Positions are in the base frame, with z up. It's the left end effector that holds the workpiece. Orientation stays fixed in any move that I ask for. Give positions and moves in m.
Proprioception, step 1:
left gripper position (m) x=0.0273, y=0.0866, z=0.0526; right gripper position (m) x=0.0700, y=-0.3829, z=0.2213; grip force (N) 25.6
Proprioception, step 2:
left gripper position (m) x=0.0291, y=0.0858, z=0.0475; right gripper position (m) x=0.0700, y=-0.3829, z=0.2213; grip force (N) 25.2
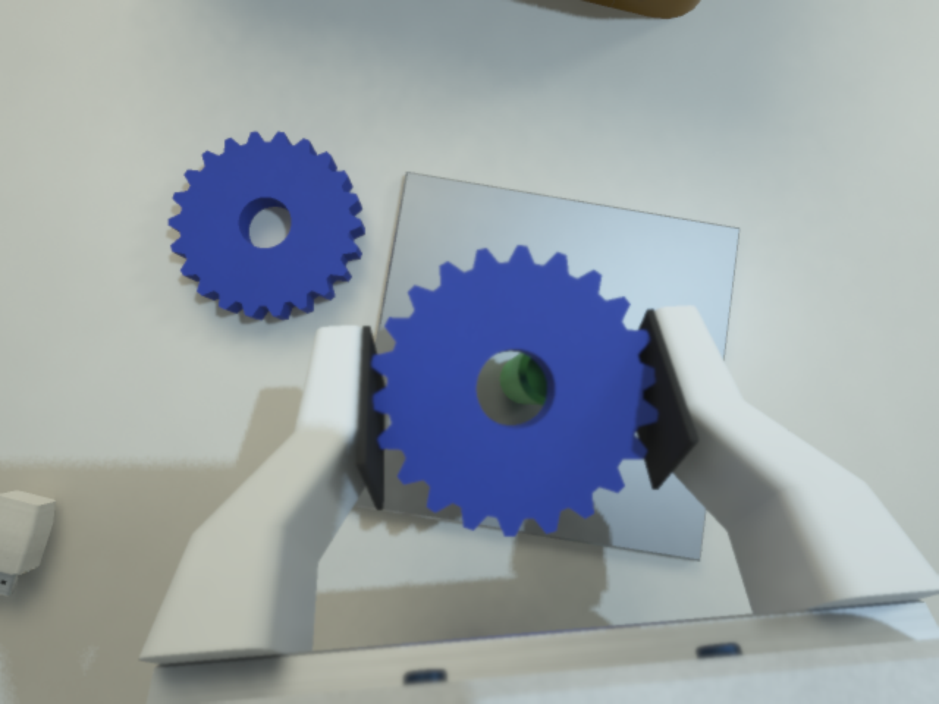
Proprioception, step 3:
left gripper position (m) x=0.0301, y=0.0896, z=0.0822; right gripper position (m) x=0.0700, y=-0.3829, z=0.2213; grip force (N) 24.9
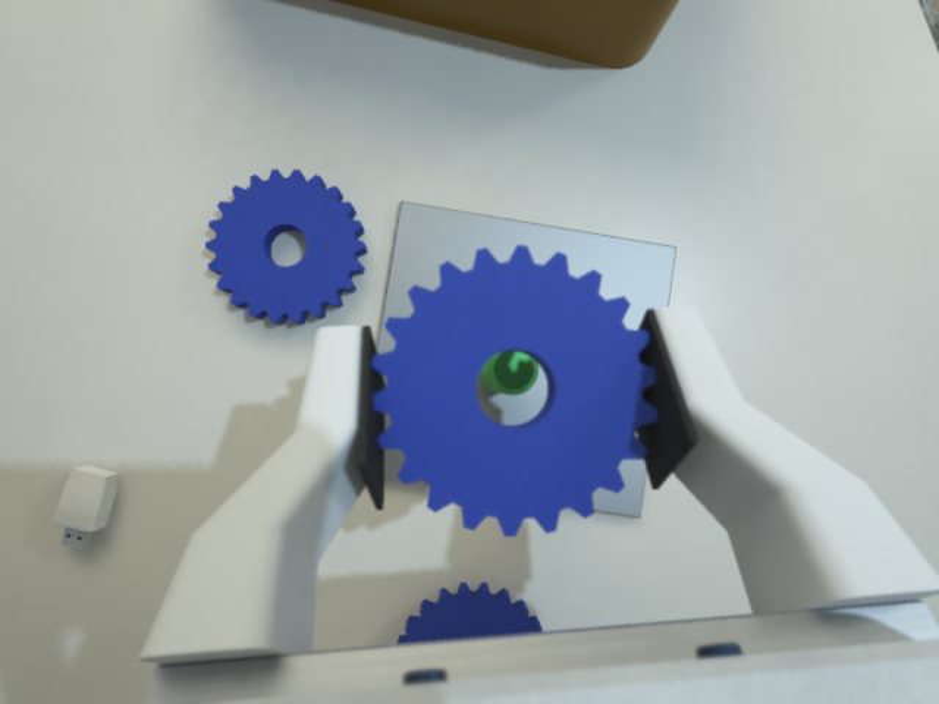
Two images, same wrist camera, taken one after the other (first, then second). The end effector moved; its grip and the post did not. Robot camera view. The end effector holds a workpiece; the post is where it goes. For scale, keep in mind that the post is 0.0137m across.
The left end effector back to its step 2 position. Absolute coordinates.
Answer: x=0.0291, y=0.0858, z=0.0475
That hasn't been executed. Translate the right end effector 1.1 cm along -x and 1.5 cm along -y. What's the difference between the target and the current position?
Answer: x=-0.0110, y=-0.0150, z=0.0000
